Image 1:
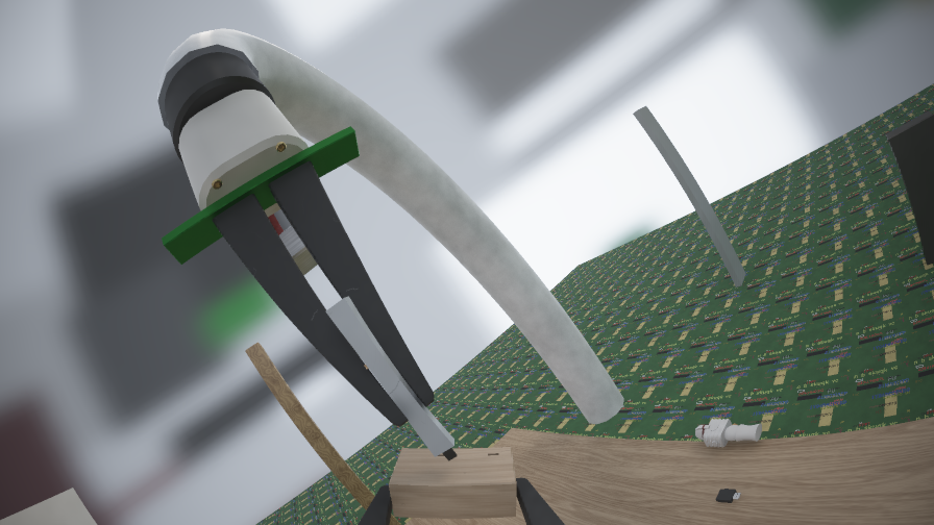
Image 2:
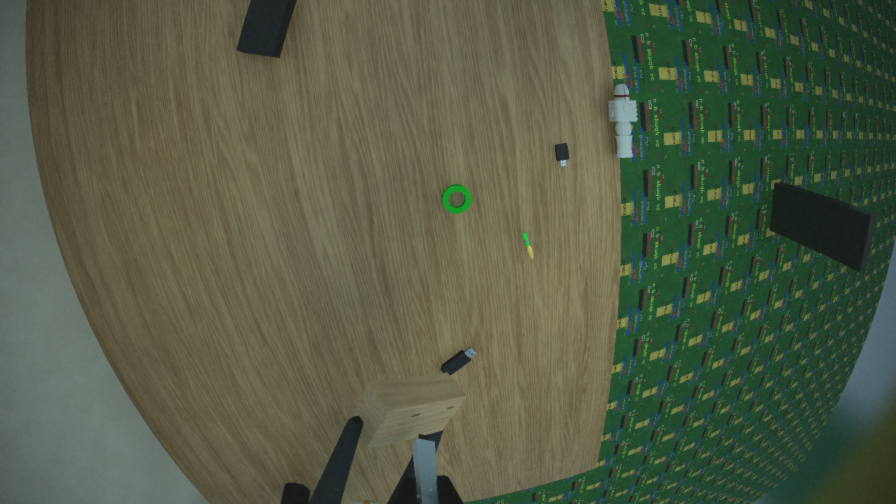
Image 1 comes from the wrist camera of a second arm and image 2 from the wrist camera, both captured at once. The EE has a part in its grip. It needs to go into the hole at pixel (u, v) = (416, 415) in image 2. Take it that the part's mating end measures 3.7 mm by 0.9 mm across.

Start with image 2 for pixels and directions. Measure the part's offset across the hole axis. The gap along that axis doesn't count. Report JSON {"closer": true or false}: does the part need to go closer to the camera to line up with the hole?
{"closer": true}
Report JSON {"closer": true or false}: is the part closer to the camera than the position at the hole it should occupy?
{"closer": false}
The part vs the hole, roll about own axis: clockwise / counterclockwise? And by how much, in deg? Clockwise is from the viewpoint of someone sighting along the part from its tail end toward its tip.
Hard to tell from this view: somewhere between 6 degrees clockwise and 29 degrees counterclockwise. I'd look again from closer, or from another side.
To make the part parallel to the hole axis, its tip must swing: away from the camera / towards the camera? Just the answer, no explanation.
Towards
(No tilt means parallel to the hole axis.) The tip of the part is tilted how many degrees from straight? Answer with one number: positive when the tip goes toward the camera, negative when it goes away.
-25°
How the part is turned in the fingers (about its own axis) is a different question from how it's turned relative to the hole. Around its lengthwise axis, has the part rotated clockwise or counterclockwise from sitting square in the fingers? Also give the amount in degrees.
Unclear from this view: probably between 34 degrees clockwise and 0 degrees. I'd look again from closer, or from another side.
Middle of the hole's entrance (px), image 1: [441, 455]
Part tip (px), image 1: [453, 458]
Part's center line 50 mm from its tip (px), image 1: [366, 346]
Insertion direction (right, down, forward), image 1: [0.04, 1.00, 0.06]
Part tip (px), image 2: [422, 435]
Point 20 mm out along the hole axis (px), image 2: [443, 452]
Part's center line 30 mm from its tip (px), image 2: [427, 492]
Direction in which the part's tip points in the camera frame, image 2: [-0.10, -0.34, 0.94]
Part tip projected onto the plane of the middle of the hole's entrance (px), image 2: [416, 426]
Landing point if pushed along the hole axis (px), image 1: [453, 468]
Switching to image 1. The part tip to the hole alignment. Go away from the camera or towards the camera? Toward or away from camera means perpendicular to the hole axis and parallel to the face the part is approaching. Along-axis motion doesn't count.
Away
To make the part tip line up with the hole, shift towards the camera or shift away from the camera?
Away
